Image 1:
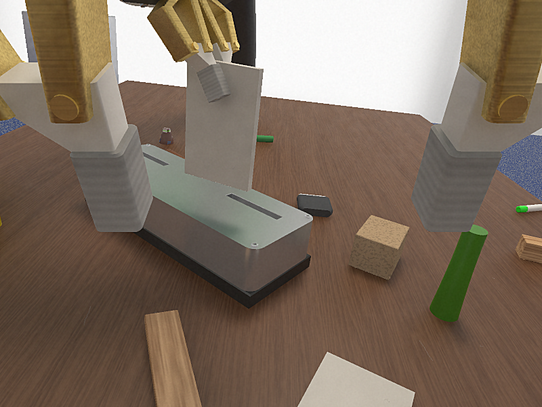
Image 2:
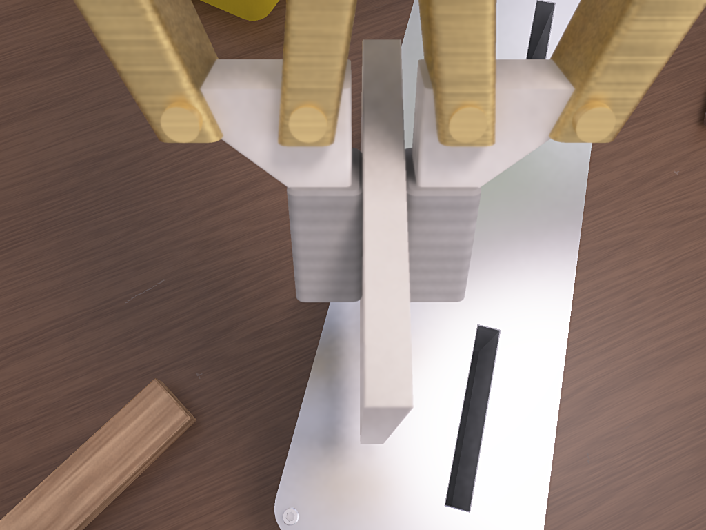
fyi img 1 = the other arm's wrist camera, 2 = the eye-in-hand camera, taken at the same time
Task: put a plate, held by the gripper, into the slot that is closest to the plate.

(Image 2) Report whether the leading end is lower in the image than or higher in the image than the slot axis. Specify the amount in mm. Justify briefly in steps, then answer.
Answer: Leading end at (370, 339), slot at (474, 413)
Gap along the axis ≈ 27.1 mm
Pushed straight in, it lands at (368, 359)
Its miss has a component of 53.6 px up in the image
Scale that way ≈ 3.35 px/mm
Offset = 53.6 / 3.35 = 16.0 mm
Answer: 16.0 mm higher
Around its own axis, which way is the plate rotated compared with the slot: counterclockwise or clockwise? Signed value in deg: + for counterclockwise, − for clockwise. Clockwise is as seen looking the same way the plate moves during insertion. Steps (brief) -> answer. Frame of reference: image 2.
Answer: Across its leading end, its midline runs from (359, 339) to (381, 339)
Matched to the slot, that would run from (360, 337) to (381, 342)
So it's rolled about 14° counterclockwise
Answer: 14
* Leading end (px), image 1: (217, 181)
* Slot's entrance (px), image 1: (253, 205)
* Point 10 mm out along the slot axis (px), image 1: (254, 194)
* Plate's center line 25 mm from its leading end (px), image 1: (219, 147)
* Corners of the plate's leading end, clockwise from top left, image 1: (184, 173), (189, 170), (251, 189), (247, 192)
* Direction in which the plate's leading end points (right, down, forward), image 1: [-0.11, 0.89, 0.43]
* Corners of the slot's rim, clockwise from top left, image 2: (478, 325), (500, 330), (469, 511), (445, 505)
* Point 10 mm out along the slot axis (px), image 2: (480, 409)
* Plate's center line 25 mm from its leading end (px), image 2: (373, 314)
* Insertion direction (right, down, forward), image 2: [0.00, 0.35, 0.94]
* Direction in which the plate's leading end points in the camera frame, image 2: [0.00, 0.35, 0.94]
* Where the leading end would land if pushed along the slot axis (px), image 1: (215, 214)
